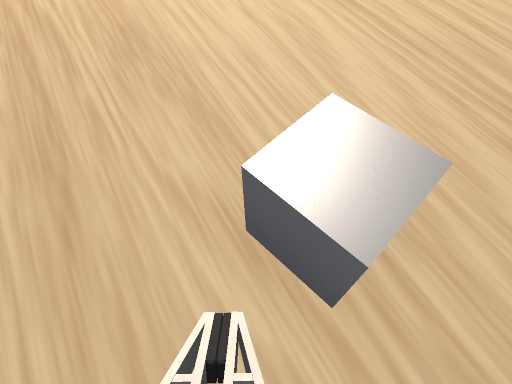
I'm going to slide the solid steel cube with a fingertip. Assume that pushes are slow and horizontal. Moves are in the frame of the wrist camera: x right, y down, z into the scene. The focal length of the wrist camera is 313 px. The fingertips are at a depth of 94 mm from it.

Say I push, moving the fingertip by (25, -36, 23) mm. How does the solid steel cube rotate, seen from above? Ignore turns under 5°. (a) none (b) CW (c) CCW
b
